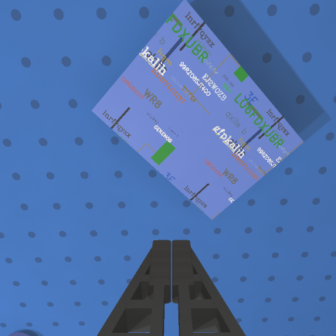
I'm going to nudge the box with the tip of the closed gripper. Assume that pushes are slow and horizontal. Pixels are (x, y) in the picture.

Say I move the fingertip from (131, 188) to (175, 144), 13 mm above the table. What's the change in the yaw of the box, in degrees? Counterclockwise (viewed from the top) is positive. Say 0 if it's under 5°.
0
